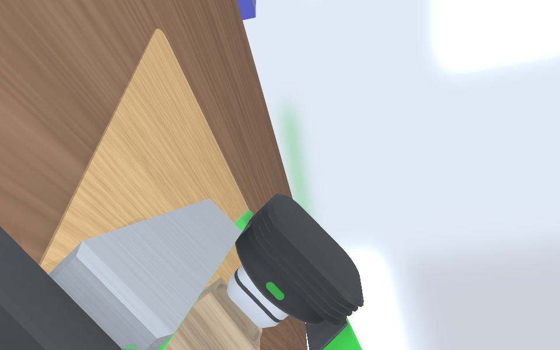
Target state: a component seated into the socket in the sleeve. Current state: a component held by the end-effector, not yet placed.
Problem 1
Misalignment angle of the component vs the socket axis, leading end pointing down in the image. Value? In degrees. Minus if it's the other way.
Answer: 5

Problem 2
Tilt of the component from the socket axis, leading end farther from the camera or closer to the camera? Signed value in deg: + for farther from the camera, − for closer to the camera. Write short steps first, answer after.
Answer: If it were straight, the component would be seen about 64° from end-on
It's seen about 57° from end-on
Its tail end leans 64 - 57 = 7° closer to the camera, so its leading end points farther from the camera
=> 7

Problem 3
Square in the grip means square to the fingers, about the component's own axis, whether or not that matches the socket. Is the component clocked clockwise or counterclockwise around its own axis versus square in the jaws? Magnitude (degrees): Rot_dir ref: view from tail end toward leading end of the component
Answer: Clockwise, 1 degree

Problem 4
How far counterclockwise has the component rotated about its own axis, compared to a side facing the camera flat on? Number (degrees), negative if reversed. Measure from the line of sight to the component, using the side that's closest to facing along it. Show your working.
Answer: Across its leading end, its midline runs from (228, 286) to (265, 324)
Square to the camera, that would run from (230, 283) to (263, 328)
So it's rolled about 14° counterclockwise
=> 14
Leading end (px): (246, 305)
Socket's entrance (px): (238, 311)
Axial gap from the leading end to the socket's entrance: 5.7 mm
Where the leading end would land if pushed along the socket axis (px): (238, 311)
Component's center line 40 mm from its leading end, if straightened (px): (312, 258)
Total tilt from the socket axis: 9 degrees
